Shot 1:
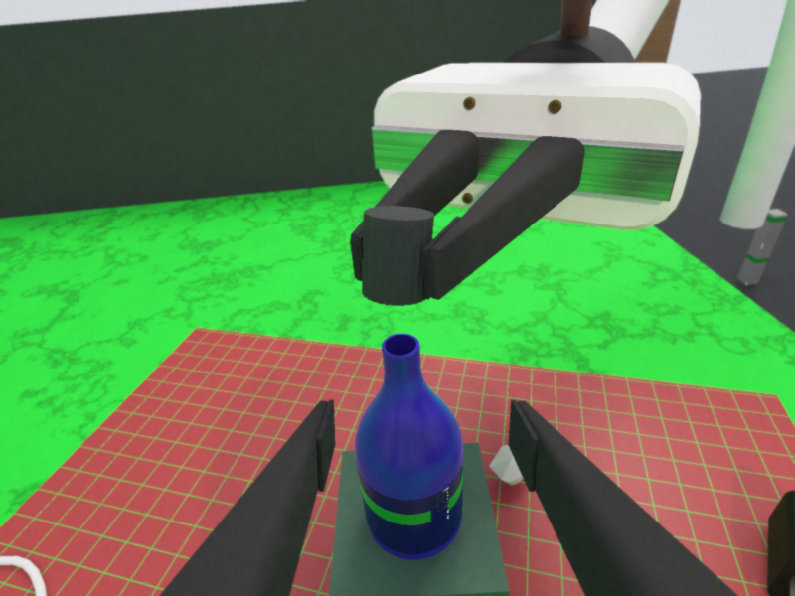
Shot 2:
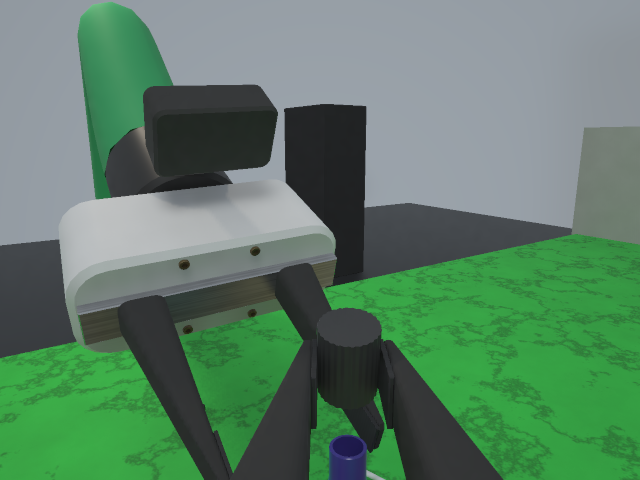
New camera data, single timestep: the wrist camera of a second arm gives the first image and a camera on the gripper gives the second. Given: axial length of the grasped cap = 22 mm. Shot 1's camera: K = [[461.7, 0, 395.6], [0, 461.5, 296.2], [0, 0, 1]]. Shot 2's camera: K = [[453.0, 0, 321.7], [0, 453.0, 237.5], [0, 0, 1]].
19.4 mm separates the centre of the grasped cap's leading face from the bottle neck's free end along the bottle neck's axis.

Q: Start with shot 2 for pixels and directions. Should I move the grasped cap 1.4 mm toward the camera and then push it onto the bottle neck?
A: No. Tilt the grasped cap's rear end 13.6° away from the camera, pivoting on its bottom. Then make that move, and slide it straight on.
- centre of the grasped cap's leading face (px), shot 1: (394, 293)
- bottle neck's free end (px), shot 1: (400, 344)
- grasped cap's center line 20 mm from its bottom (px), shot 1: (398, 220)
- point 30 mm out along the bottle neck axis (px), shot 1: (393, 256)
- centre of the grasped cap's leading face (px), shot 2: (347, 386)
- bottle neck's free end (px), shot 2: (348, 446)
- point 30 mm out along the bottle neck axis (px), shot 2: (349, 355)
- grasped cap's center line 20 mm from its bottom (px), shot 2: (349, 332)
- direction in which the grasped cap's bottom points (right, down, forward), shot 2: [0.00, 0.90, 0.44]
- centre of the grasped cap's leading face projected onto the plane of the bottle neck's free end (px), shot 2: (346, 443)
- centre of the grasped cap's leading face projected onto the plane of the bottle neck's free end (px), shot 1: (399, 347)
